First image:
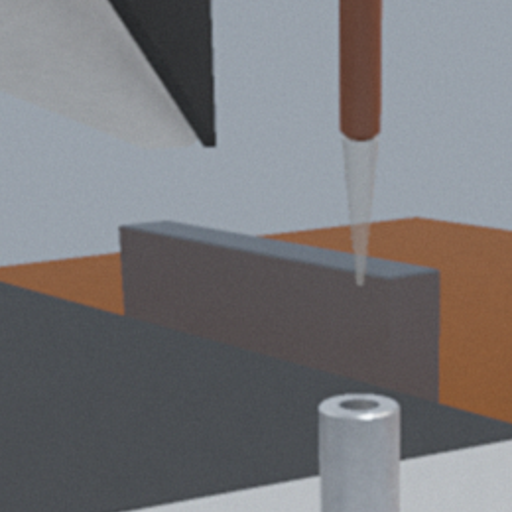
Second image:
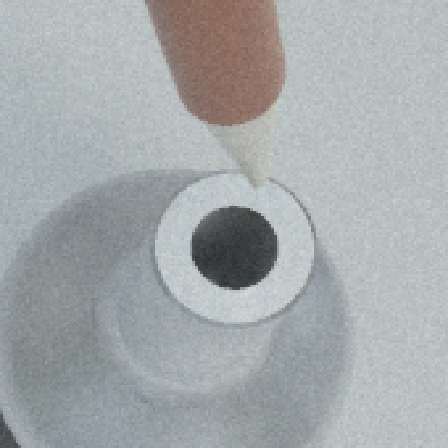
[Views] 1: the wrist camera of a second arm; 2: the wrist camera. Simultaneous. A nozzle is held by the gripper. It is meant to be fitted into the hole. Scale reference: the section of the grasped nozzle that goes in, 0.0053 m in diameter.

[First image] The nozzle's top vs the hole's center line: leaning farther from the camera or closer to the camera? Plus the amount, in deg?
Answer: 14 degrees closer

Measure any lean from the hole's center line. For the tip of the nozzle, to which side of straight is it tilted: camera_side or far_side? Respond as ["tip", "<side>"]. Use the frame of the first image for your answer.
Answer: ["tip", "far_side"]

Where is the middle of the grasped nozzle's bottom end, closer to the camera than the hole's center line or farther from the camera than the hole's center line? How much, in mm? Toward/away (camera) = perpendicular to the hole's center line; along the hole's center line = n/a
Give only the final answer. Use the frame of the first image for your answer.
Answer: 1.6 mm closer

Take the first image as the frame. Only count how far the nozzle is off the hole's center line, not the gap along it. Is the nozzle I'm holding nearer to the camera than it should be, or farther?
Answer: It's nearer than it should be.
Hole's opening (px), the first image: [359, 404]
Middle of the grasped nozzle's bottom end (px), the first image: [360, 283]
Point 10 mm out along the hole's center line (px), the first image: [358, 341]
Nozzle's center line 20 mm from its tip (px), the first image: [360, 154]
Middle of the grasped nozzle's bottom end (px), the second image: [258, 181]
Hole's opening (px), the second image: [234, 247]
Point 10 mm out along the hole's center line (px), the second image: [258, 212]
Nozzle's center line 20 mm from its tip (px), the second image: [235, 92]
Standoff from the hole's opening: 19.3 mm
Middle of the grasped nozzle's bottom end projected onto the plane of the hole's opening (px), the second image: [212, 252]
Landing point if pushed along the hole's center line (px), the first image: [361, 407]
